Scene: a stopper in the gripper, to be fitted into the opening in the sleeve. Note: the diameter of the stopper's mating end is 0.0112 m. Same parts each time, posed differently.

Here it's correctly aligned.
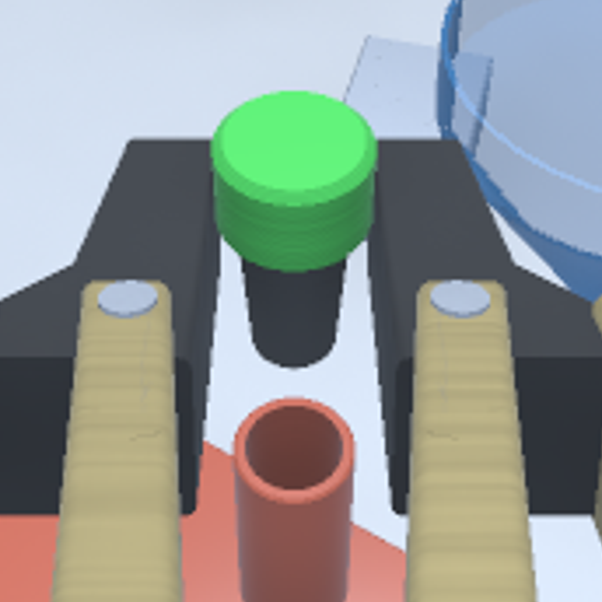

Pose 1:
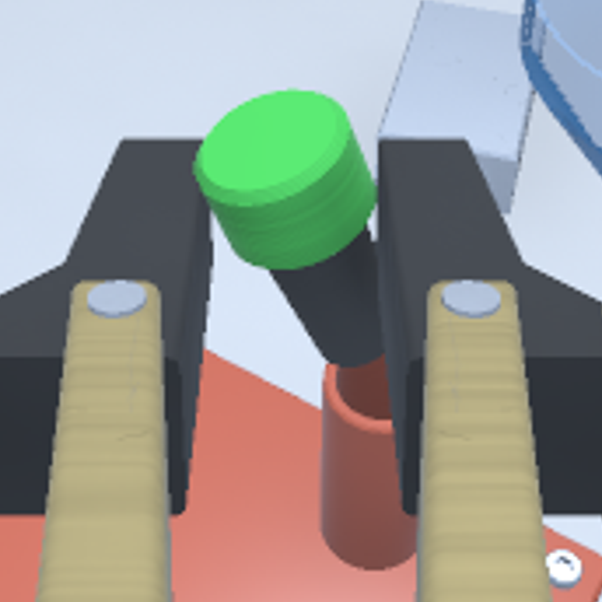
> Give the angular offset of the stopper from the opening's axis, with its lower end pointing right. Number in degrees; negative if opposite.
19
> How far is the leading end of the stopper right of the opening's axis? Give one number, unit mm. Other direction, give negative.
-3.3
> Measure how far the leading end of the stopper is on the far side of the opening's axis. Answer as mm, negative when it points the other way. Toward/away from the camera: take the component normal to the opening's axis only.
-8.6
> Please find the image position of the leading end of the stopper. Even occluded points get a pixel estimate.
[357, 332]
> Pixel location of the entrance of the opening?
[383, 380]
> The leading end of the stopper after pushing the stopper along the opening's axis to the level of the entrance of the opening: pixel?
[352, 437]
